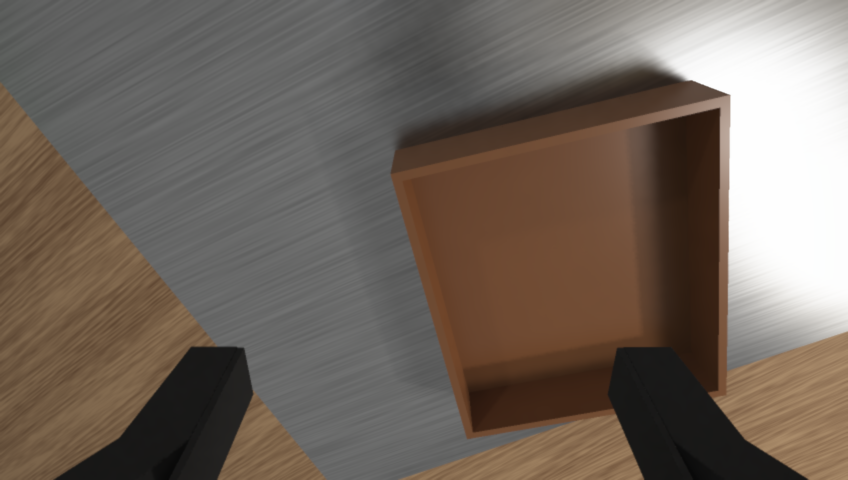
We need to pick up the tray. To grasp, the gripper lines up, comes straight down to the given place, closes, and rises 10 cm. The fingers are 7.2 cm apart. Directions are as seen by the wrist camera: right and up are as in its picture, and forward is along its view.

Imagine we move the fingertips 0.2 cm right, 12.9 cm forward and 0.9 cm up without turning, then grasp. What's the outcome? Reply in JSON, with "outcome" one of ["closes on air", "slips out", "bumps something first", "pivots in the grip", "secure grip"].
{"outcome": "closes on air"}
